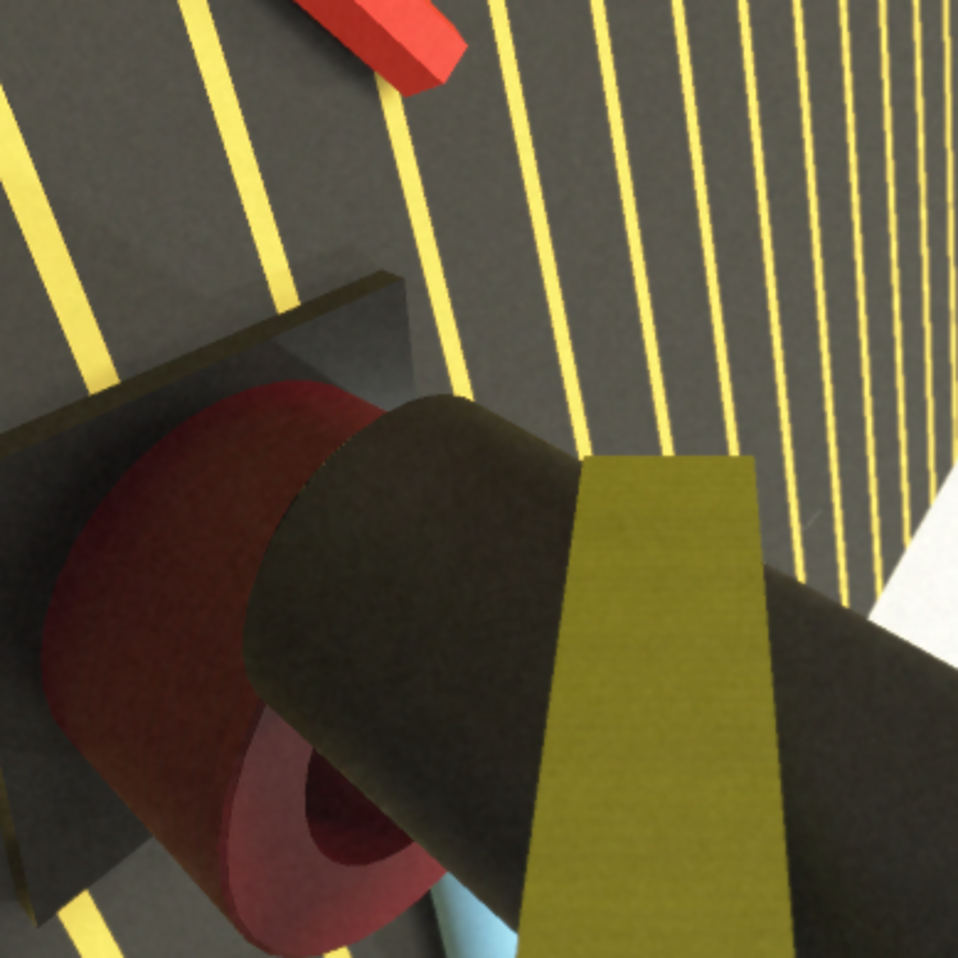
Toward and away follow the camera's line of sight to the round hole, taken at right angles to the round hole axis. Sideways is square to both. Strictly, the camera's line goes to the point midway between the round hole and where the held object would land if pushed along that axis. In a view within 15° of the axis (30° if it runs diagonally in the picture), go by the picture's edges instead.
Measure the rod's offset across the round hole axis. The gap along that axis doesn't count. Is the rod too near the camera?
Yes

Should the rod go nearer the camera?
No

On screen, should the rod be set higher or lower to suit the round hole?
lower

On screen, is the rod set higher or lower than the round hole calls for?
higher

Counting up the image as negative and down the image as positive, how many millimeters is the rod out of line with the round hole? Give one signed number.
-6.6 mm

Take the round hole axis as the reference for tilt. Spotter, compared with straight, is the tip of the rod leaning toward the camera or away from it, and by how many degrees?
Toward the camera, 6°

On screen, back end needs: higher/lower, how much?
Higher, 2°

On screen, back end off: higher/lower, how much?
Lower, 2°

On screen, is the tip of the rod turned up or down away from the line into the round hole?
up
